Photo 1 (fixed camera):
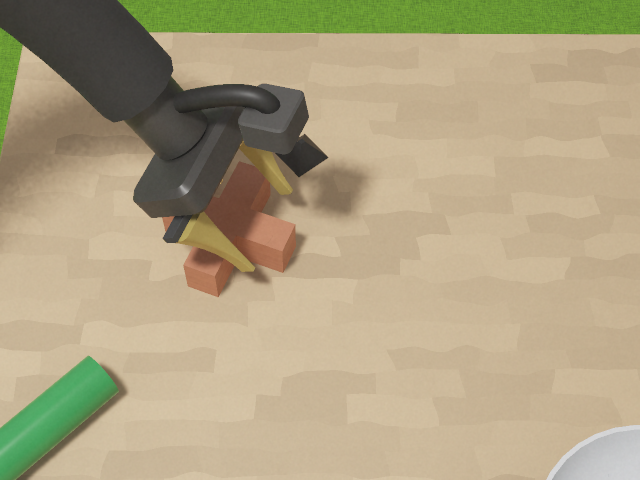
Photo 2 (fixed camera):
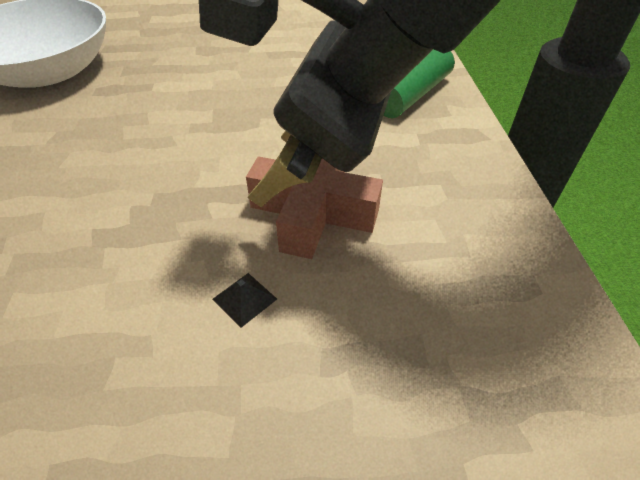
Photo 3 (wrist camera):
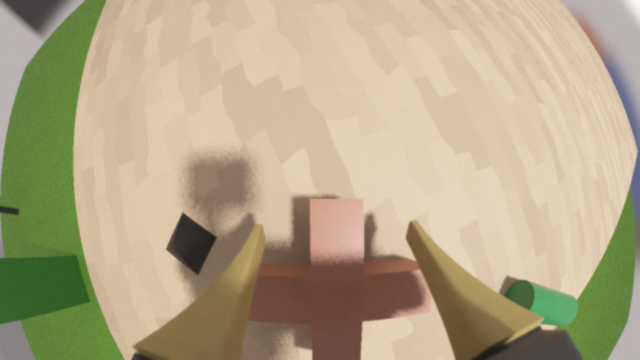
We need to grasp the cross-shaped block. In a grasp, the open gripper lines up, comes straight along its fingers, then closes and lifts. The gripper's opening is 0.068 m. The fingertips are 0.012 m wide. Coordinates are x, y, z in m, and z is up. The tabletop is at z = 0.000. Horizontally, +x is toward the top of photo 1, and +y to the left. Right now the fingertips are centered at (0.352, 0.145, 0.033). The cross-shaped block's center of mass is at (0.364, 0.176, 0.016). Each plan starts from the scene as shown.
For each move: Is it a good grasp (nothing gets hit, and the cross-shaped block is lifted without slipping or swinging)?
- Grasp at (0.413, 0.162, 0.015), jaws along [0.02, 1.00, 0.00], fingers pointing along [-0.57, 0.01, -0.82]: No
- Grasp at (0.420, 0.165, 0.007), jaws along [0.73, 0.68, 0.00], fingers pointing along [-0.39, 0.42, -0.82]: No
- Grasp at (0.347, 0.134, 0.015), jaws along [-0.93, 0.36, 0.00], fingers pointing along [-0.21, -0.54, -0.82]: Yes
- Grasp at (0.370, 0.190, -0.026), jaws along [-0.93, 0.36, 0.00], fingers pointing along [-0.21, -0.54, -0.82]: No
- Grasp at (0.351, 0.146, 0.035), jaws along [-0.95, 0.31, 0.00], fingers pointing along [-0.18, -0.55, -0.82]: No
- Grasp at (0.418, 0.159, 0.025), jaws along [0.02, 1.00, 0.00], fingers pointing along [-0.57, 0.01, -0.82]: No
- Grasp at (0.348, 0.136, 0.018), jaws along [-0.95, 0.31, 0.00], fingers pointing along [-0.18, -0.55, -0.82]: Yes
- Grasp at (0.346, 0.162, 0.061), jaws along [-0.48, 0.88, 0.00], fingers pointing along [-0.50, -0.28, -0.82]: No
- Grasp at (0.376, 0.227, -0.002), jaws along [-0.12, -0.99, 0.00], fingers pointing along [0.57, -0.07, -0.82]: No
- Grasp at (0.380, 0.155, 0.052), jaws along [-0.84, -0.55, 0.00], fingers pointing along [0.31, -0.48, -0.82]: No
